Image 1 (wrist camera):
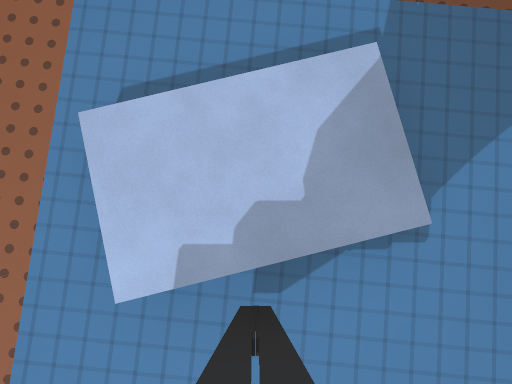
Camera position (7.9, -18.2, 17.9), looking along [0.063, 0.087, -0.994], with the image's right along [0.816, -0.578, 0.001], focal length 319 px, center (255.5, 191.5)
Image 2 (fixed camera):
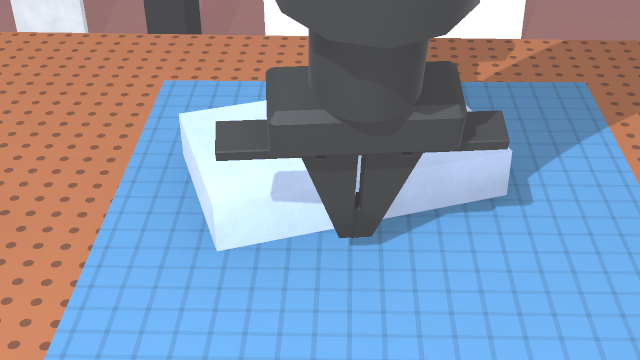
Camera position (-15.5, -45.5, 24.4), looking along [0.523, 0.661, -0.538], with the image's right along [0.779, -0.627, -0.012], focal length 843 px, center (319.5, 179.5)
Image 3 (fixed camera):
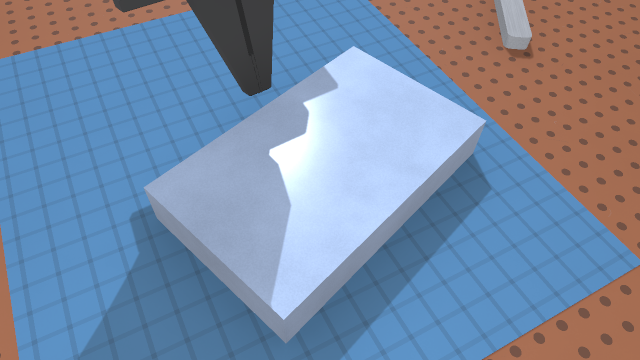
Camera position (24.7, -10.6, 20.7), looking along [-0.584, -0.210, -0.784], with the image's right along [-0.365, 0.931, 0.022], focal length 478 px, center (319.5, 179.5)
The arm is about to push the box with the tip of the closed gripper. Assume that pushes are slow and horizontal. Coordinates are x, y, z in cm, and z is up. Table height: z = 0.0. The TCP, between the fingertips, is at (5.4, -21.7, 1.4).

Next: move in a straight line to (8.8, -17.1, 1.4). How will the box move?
It slides along with almost no turn.

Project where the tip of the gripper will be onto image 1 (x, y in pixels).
(258, 197)

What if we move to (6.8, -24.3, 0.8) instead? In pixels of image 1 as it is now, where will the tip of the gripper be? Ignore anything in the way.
(307, 336)
